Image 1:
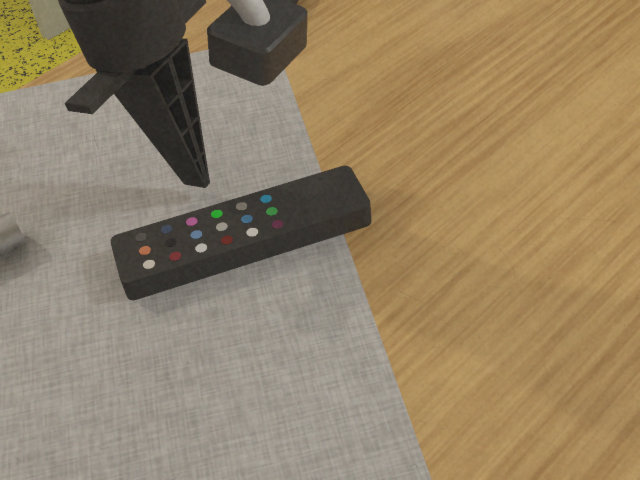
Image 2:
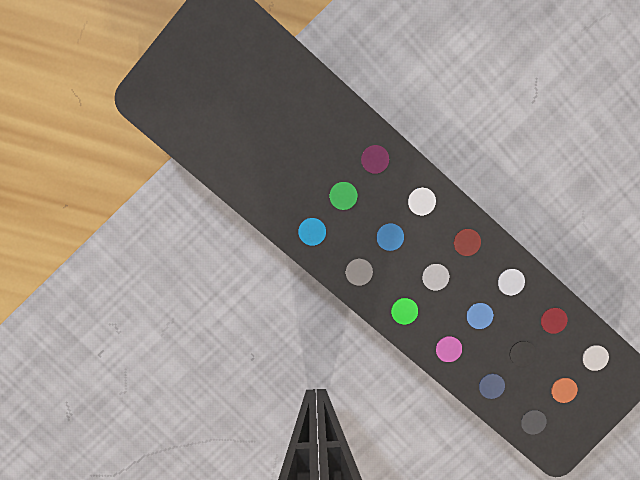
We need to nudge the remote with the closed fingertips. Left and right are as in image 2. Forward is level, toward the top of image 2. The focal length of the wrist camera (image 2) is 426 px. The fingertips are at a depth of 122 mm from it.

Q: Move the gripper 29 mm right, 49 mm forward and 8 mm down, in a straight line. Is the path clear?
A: No.
